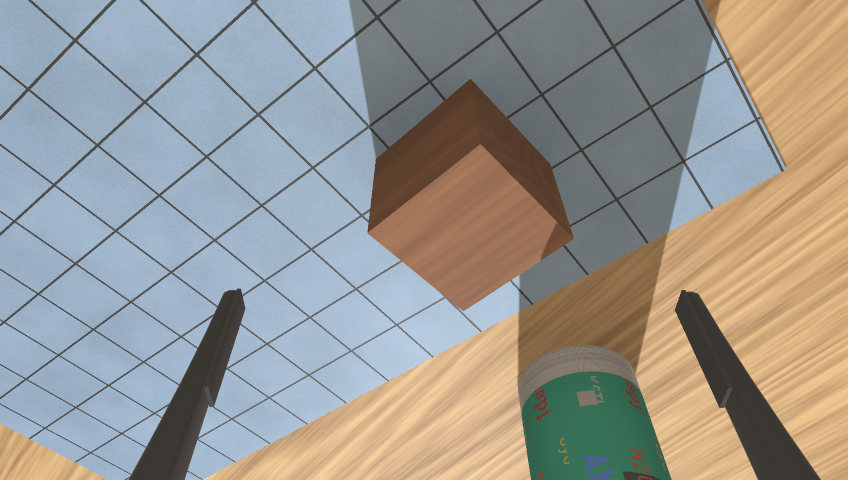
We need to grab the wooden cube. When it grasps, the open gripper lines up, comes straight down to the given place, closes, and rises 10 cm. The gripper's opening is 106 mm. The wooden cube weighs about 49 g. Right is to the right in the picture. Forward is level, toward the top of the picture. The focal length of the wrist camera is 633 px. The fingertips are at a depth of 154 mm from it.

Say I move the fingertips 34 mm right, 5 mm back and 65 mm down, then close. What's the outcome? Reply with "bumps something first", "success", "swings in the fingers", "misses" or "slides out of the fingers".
bumps something first

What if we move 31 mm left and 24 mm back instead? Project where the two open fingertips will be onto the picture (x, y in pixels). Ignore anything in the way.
[143, 364] and [540, 366]
